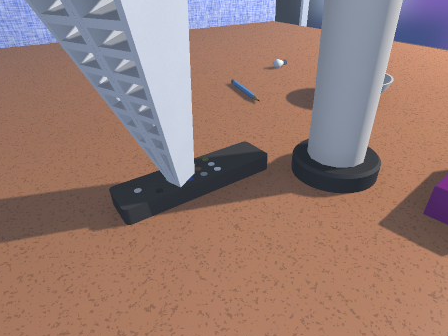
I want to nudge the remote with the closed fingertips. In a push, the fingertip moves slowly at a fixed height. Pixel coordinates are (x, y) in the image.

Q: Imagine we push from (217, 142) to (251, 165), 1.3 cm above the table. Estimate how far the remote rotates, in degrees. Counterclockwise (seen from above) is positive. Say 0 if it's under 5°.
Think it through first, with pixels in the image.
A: In the image, it goes mostly right.
The center of mass is at (195, 177). Projected to the push's height, it's at (194, 173).
The push's line passes above the center of mass.
Pushing right, above the center of mass, turns it clockwise.
Answer: -29
